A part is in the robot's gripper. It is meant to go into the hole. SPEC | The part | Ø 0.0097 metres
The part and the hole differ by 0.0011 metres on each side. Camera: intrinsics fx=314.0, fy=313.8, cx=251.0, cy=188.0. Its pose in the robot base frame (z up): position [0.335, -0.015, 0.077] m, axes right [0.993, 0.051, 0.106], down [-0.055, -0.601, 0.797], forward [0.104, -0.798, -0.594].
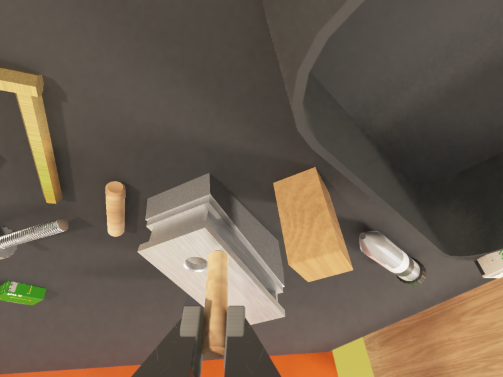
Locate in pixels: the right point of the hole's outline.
(207, 265)

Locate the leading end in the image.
(218, 254)

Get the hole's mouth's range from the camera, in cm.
17.2 cm

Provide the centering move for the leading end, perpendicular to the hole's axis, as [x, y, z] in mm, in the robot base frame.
[-12.5, -14.9, 1.7]

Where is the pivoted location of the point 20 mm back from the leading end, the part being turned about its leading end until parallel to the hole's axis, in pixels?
(214, 292)

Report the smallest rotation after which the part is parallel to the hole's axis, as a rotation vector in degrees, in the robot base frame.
[0, -3, 1]

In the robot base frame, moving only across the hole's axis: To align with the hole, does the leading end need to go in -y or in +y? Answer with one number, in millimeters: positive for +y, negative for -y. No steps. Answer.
-15

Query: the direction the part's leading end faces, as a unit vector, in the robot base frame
[0.07, -0.21, -0.98]

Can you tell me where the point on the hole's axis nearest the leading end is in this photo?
(195, 272)

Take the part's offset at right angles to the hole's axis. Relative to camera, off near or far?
Near

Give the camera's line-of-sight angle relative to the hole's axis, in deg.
55

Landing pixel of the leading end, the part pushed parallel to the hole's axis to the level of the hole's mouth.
(219, 247)

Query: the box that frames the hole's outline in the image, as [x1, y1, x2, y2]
[184, 257, 207, 271]

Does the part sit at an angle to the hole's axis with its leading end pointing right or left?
left

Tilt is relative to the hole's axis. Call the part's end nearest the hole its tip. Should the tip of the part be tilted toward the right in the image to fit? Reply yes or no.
yes

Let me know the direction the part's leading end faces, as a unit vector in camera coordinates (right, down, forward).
[-0.05, -0.66, 0.75]

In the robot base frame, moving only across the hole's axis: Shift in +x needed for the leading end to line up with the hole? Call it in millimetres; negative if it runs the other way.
-13

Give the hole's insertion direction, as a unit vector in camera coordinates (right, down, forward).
[0.00, -0.66, 0.75]

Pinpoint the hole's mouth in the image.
(196, 264)
